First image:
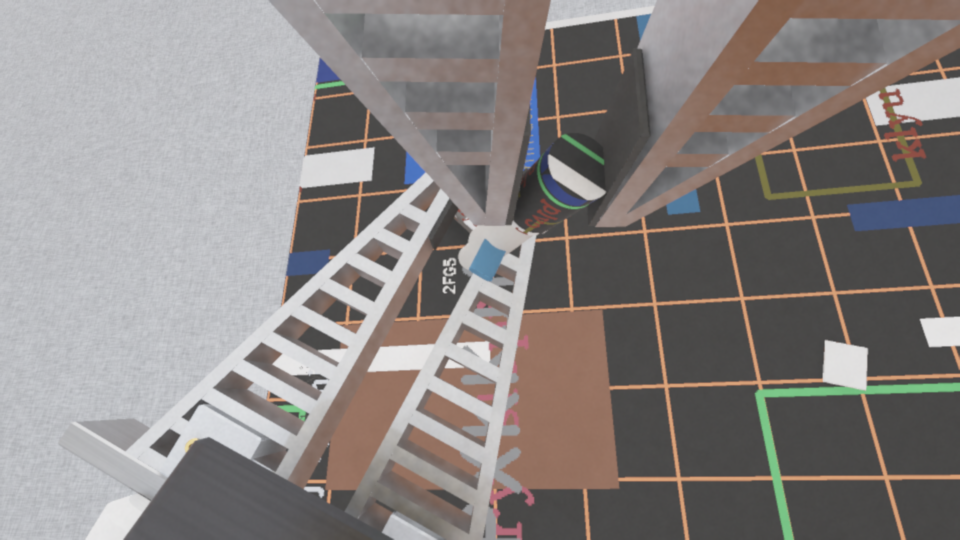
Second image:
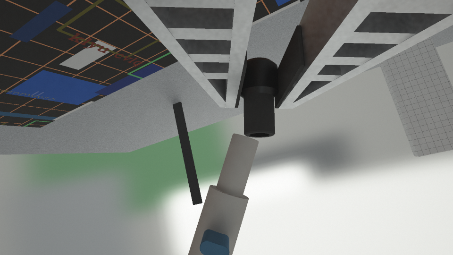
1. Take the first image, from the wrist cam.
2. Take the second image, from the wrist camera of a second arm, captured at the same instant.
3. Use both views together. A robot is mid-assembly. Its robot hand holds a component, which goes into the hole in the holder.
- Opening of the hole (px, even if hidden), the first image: (497, 153)
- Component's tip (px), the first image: (470, 258)
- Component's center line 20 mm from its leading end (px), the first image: (503, 230)
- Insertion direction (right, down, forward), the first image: [-0.01, 0.29, 0.96]
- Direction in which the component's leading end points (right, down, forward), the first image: [-0.32, 0.25, 0.91]
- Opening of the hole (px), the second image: (259, 135)
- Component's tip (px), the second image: (245, 137)
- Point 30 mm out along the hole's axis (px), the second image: (261, 237)
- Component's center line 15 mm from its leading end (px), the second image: (223, 210)
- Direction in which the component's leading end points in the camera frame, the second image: [0.30, -0.95, 0.10]
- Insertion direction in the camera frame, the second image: [0.01, -0.97, 0.23]
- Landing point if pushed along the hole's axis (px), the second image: (245, 107)
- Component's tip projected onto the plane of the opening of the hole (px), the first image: (469, 266)
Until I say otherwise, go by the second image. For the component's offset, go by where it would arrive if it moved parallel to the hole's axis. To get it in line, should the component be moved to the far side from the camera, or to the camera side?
To the far side from the camera, 29 mm.
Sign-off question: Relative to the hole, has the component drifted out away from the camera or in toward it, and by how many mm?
In toward the camera, 29 mm
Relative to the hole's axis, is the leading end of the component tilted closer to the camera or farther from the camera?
Closer
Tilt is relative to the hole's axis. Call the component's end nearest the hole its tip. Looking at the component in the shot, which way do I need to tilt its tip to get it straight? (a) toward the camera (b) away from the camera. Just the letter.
b
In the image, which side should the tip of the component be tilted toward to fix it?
Left
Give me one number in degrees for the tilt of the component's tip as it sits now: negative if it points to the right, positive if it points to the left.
-17.6°
